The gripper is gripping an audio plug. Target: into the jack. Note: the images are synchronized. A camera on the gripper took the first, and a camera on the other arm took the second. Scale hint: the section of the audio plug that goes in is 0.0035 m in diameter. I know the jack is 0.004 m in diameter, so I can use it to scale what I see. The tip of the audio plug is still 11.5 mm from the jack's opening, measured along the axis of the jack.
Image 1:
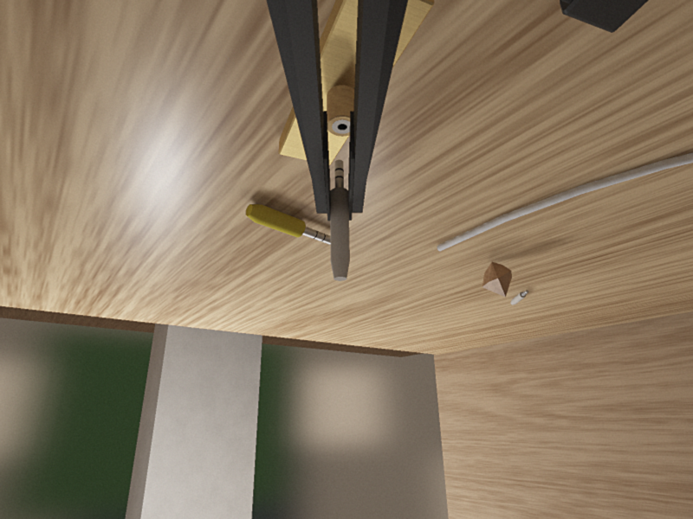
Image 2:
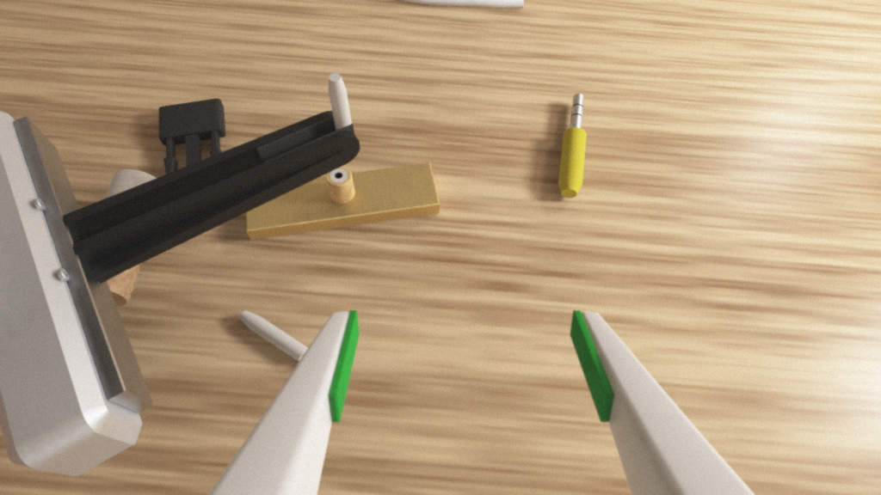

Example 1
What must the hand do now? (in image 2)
Shift the audio plug 6.7 mm left and 0.7 mm to the near side. Then slide it straight in.
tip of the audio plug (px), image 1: (339, 161)
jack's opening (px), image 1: (342, 126)
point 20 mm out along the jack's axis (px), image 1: (342, 170)
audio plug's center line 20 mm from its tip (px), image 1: (339, 205)
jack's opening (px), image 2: (338, 175)
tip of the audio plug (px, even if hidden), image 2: (349, 157)
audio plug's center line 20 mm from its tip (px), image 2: (344, 128)
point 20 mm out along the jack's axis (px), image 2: (332, 149)
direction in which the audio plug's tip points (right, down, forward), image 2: [-0.04, 0.48, 0.88]
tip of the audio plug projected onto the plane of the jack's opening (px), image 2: (352, 171)
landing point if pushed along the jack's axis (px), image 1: (338, 137)
